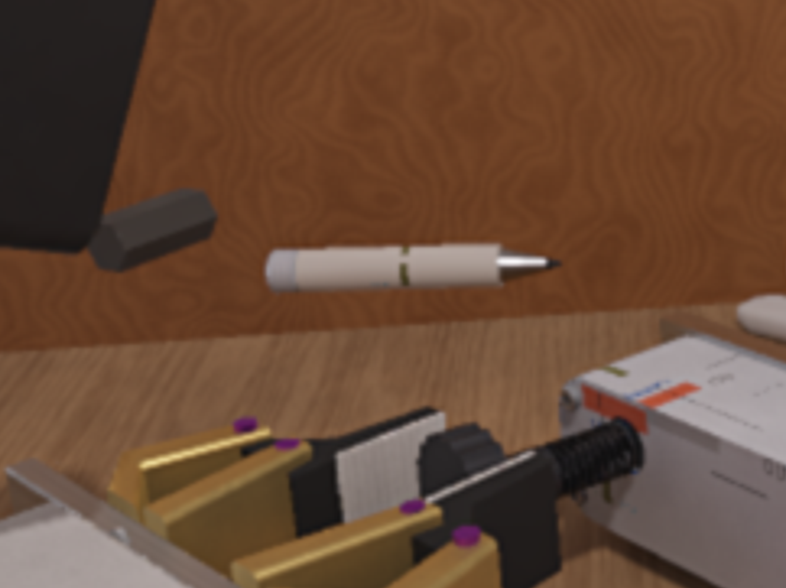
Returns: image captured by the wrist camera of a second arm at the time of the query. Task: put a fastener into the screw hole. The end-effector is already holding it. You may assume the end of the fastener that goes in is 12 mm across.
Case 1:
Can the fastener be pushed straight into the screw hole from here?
No. Tilt the fastener's rear end 3.6 degrees down in the image and 5.0 degrees towards the camera, pivoting on its leading end. Then guide it straight in.

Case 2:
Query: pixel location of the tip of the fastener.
(622, 447)

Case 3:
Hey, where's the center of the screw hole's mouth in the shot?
(625, 445)

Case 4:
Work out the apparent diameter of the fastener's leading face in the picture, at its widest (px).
55

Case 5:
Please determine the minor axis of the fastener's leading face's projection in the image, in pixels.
27

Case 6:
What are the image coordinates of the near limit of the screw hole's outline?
(641, 438)

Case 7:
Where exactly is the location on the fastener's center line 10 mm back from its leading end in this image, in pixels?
(581, 461)

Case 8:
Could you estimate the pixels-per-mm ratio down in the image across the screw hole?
4.8

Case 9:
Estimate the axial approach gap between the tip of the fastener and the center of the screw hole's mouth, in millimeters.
0.7

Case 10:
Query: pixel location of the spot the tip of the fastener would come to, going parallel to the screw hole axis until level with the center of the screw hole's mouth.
(625, 445)

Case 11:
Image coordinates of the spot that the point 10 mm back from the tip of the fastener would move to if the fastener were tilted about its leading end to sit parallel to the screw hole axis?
(584, 463)

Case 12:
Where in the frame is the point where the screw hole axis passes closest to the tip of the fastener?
(622, 446)
